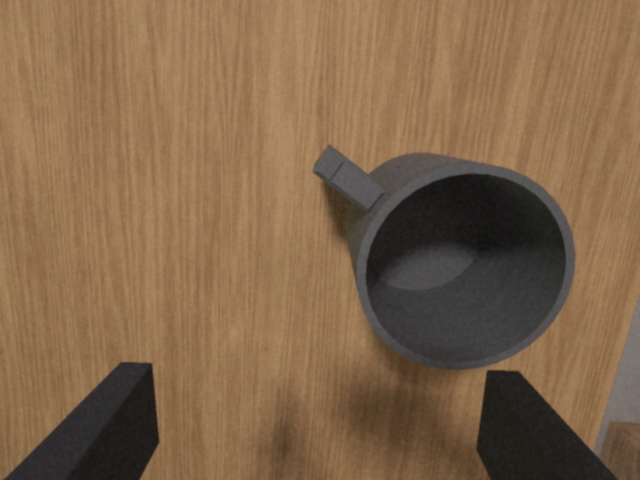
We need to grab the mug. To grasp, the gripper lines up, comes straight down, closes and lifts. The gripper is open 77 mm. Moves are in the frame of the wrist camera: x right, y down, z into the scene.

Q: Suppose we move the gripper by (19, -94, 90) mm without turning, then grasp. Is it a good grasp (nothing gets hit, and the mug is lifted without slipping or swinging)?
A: No
